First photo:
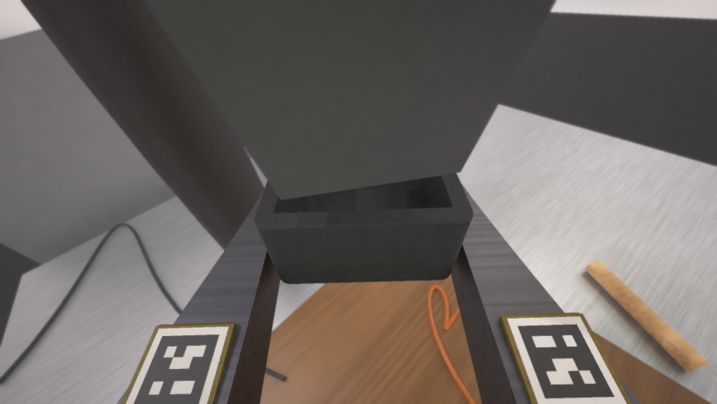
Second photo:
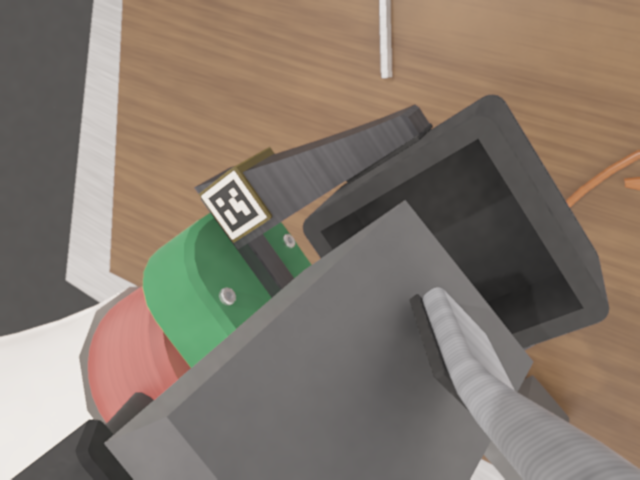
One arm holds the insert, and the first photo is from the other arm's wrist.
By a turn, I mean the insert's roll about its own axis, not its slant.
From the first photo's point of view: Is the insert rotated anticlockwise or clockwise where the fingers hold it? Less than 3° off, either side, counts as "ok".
ok

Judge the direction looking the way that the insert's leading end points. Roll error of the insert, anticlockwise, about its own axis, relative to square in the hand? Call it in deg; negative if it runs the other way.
-2.1

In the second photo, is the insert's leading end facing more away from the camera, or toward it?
away
